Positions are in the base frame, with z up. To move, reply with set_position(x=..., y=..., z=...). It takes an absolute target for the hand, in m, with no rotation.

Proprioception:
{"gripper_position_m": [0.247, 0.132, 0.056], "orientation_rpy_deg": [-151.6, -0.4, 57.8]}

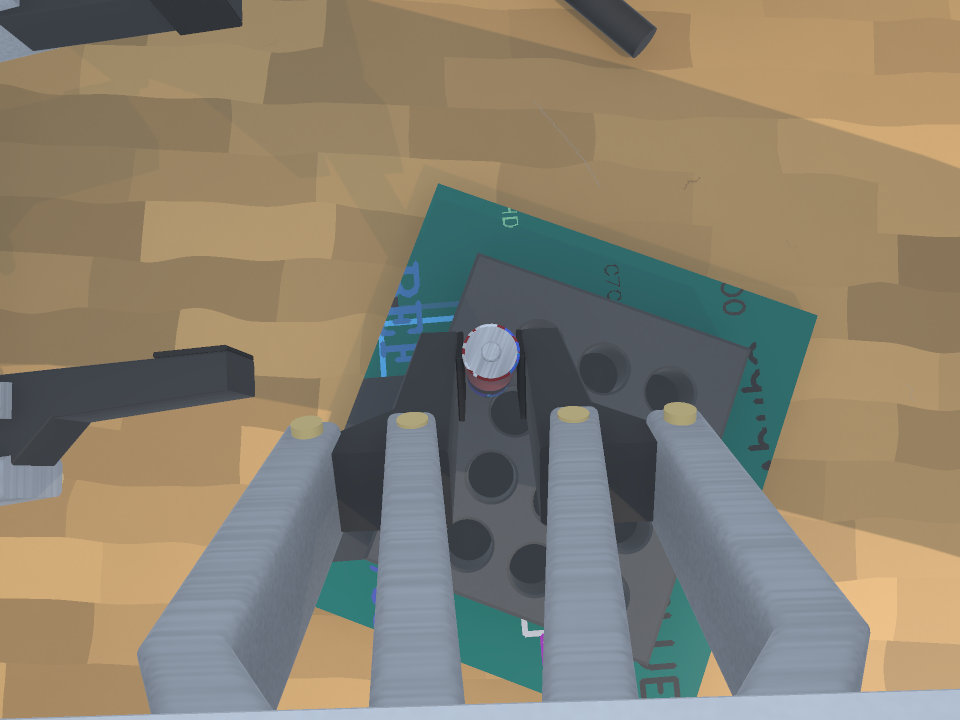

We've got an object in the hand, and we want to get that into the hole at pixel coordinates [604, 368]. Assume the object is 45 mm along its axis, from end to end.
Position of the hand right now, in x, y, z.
[0.247, 0.132, 0.056]

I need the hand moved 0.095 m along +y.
set_position(x=0.247, y=0.227, z=0.056)

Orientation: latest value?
[-151.6, -0.4, 57.8]
